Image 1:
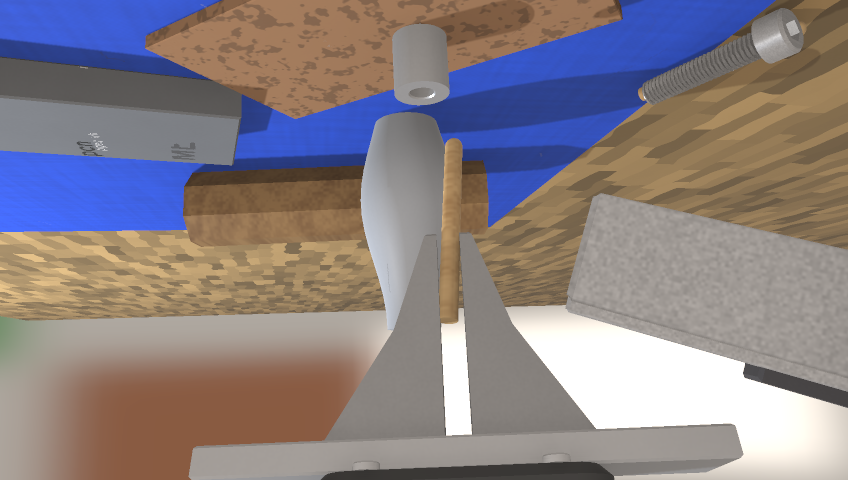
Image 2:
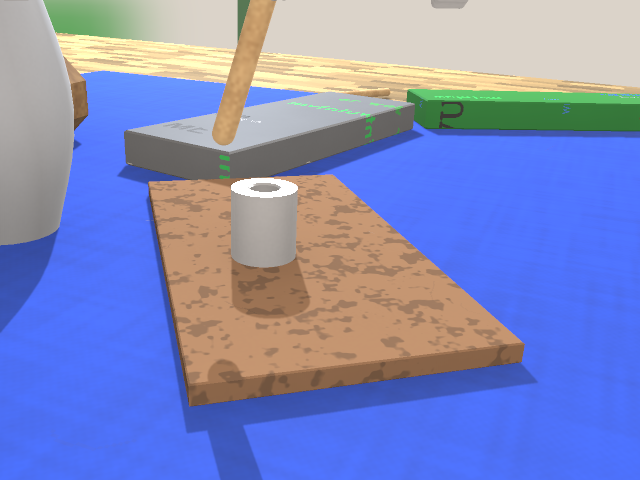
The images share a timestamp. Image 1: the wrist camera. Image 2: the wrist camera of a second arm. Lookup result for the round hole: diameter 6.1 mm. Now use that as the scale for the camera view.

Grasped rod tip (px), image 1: [454, 139]
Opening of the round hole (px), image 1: [422, 93]
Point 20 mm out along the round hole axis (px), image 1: [425, 169]
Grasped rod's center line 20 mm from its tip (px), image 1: [451, 205]
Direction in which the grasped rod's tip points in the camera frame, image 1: [0.05, -0.89, 0.46]
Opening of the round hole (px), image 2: [264, 187]
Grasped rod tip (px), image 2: [220, 144]
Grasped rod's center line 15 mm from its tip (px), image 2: [242, 70]
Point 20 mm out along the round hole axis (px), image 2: [265, 91]
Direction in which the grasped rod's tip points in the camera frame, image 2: [-0.33, 0.89, 0.31]
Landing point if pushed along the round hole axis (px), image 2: [221, 194]
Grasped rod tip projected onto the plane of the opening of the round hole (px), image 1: [451, 103]

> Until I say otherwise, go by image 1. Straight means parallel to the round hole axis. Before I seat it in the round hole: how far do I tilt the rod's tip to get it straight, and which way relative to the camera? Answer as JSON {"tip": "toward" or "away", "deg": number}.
{"tip": "toward", "deg": 16}

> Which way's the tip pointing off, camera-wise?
Away from the camera.

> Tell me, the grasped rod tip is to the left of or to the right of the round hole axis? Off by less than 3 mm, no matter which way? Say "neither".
Right

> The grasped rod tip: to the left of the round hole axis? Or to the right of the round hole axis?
Right

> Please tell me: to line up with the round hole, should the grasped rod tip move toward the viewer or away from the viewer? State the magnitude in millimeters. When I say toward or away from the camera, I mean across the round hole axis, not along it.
7.0 mm toward

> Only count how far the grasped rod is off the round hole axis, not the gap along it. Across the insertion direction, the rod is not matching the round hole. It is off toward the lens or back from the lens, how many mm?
Back from the lens, 7.0 mm.

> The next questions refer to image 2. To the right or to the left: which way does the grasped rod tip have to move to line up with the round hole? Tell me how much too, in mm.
8.9 mm right

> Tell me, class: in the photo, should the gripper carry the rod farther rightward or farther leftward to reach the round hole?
It should carry it farther rightward.
